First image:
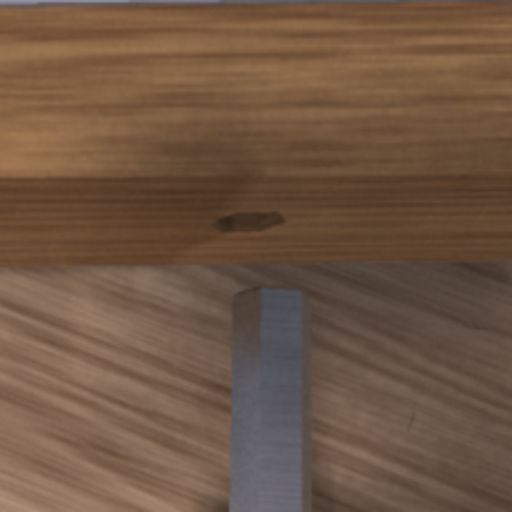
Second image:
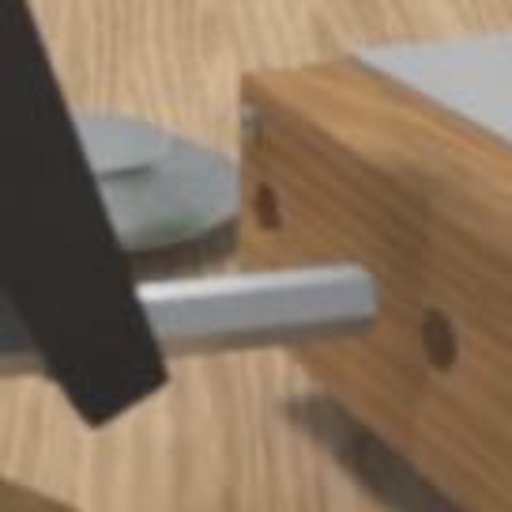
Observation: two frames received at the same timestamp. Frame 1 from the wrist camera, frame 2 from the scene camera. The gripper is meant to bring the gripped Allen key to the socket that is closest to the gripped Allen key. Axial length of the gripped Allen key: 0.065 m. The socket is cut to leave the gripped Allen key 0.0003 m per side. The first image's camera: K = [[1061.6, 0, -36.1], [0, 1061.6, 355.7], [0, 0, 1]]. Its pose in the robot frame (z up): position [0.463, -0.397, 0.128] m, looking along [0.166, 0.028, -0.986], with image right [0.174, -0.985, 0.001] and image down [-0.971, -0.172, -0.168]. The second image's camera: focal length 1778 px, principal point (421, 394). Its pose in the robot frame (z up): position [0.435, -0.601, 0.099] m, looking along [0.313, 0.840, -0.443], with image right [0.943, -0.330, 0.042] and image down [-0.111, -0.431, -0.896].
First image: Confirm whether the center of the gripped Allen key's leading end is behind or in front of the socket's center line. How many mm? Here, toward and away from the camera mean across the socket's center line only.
6.7 mm in front
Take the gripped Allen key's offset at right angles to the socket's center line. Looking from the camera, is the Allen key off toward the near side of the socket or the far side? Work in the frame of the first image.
Near side
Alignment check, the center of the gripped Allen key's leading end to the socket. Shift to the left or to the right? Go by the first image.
Left
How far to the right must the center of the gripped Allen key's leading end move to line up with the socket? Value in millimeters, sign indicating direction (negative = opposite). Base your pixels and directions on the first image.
-2.1
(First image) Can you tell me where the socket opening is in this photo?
(248, 222)
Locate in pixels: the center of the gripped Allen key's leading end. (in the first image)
(272, 294)
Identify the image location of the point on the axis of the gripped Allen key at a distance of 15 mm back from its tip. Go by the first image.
(271, 435)
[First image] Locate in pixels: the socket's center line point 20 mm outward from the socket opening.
(258, 397)
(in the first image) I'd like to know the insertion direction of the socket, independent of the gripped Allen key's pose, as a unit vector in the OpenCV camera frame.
[-0.01, -0.99, 0.17]
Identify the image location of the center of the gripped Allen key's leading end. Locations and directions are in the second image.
(366, 299)
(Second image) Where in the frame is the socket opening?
(438, 340)
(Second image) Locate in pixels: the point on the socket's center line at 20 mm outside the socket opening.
(285, 371)
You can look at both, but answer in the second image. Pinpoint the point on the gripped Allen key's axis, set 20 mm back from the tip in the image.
(198, 318)
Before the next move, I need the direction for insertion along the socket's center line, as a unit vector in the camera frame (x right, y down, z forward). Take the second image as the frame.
[0.86, -0.19, 0.47]
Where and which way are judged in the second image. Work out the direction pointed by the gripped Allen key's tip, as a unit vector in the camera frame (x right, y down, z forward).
[0.90, -0.12, 0.42]
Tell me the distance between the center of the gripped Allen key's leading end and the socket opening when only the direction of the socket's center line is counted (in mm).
9.9
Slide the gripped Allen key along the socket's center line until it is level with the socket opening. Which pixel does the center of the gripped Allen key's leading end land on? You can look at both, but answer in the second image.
(441, 285)
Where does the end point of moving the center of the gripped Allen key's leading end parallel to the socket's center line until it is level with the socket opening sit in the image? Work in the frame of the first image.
(266, 203)
